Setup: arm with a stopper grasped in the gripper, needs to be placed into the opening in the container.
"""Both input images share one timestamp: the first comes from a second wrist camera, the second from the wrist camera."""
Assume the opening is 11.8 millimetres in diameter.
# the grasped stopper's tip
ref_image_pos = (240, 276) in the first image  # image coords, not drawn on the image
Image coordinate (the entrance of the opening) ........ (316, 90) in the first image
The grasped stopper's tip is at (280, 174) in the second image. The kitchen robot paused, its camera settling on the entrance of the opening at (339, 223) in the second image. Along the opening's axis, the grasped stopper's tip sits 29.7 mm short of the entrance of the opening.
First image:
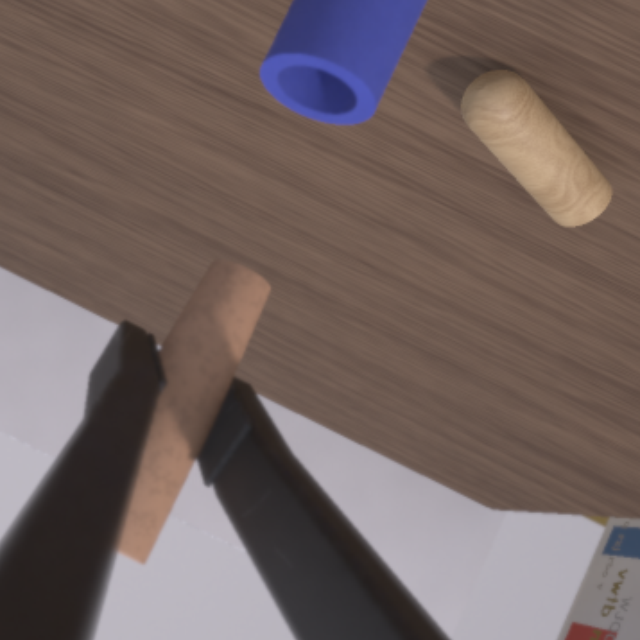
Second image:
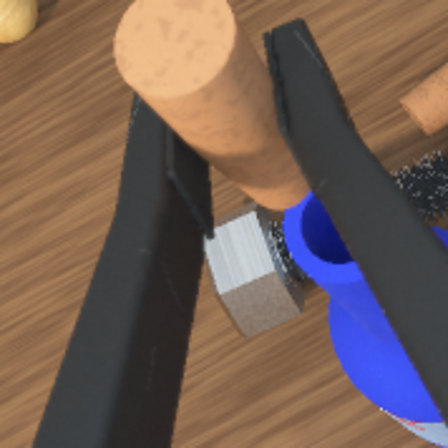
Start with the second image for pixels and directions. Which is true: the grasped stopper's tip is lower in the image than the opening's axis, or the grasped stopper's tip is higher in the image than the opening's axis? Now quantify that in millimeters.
2.6 mm lower
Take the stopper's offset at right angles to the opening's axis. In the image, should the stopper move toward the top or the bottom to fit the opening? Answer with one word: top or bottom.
top
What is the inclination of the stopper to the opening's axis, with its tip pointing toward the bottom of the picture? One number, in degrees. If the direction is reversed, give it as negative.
-1
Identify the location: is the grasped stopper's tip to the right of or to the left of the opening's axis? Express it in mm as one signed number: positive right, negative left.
-0.3
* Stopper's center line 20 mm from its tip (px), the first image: (175, 404)
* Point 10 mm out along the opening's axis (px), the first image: (287, 152)
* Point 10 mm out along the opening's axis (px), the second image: (321, 202)
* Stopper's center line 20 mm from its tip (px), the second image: (235, 116)
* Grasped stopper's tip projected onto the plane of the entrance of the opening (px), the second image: (339, 241)
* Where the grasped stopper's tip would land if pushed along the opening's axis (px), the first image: (330, 88)
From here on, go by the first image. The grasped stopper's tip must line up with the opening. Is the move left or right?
Left
